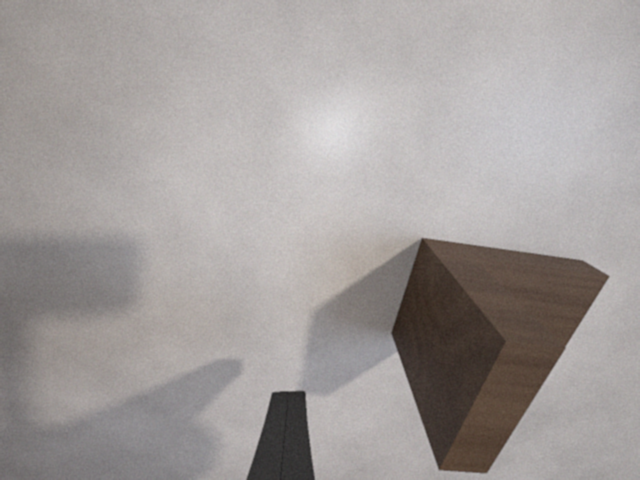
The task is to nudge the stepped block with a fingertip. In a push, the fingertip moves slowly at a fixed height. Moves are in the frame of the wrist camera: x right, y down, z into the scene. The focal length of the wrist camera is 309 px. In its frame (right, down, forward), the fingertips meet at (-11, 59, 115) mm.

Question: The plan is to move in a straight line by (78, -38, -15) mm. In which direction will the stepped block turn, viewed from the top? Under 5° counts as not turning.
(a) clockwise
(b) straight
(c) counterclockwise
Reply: a
